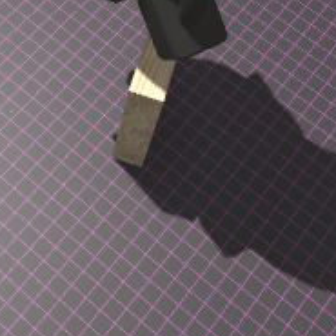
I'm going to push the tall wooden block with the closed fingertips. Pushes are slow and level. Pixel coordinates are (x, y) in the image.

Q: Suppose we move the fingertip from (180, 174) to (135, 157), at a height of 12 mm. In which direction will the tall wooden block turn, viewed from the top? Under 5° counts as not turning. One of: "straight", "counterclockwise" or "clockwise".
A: clockwise

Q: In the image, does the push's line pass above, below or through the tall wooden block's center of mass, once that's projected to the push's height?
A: Below it
